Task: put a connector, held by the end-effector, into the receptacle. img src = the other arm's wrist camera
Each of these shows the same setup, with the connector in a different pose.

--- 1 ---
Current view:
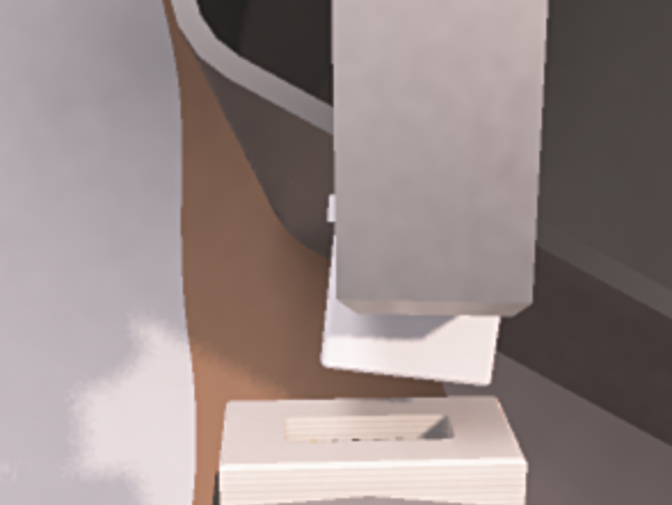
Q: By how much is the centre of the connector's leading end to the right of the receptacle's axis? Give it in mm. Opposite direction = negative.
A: +3.3
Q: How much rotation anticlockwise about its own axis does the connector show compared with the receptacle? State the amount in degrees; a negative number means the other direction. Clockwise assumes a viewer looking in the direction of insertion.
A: -2
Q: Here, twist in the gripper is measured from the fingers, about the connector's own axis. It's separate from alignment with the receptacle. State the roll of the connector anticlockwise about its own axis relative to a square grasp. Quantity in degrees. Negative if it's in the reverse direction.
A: +6

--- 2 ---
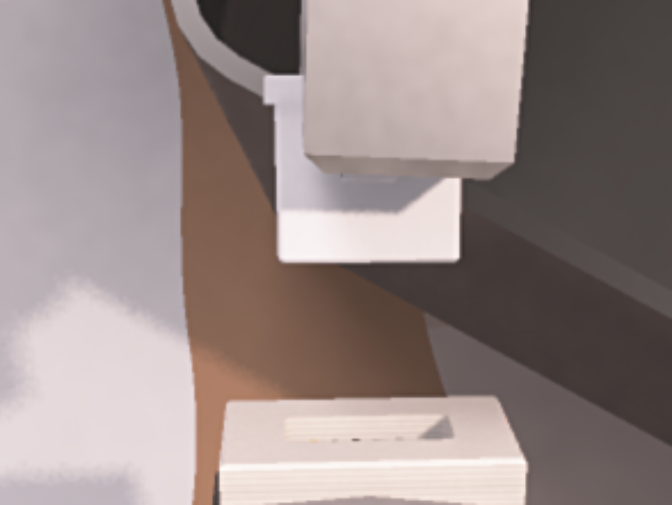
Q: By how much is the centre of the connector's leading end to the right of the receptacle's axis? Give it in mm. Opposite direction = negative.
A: +0.1
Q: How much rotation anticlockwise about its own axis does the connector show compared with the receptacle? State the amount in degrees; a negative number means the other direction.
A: -2
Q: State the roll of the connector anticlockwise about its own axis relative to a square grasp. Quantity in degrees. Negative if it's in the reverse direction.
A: -2
